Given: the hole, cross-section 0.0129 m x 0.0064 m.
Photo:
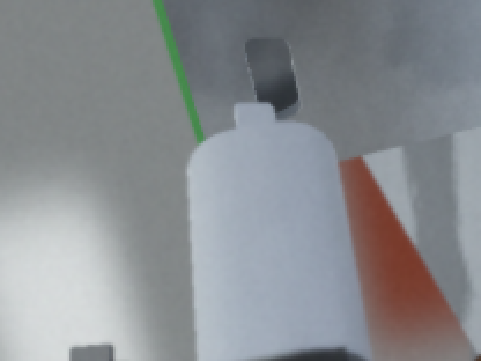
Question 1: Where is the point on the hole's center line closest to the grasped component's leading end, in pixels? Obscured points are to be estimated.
(287, 129)

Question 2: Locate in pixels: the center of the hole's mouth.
(274, 81)

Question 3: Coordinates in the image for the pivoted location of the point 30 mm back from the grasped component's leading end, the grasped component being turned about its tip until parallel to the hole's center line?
(286, 254)

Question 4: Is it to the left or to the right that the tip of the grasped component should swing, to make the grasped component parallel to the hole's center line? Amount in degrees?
left, 4.5°

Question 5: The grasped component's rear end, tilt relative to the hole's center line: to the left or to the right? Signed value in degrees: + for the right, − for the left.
-4.5

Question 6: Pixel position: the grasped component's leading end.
(260, 133)

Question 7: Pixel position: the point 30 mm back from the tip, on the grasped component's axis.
(282, 317)

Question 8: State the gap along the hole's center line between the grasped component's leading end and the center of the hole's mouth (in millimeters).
17.0 mm

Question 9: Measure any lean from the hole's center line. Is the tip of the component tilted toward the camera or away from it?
toward

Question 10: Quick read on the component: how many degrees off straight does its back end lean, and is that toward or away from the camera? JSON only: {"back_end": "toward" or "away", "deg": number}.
{"back_end": "away", "deg": 17.8}

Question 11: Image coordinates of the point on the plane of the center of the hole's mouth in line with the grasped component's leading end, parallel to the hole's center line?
(250, 84)
